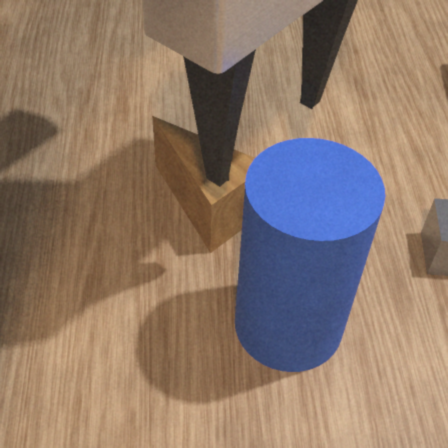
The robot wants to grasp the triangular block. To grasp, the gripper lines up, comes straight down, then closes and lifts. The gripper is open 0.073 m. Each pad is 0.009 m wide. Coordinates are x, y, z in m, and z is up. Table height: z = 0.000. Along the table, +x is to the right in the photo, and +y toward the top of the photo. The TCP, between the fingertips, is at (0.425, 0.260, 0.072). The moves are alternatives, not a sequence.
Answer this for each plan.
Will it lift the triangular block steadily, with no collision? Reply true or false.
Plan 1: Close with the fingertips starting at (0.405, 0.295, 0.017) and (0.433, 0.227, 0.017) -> false
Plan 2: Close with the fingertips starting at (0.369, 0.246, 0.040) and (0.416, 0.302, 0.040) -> true
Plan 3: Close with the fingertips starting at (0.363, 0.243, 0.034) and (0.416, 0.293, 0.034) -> true
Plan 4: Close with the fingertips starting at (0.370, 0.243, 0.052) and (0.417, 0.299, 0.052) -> false
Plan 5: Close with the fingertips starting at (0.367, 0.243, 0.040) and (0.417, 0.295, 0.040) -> true
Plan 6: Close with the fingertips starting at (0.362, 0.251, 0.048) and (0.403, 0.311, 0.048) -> false
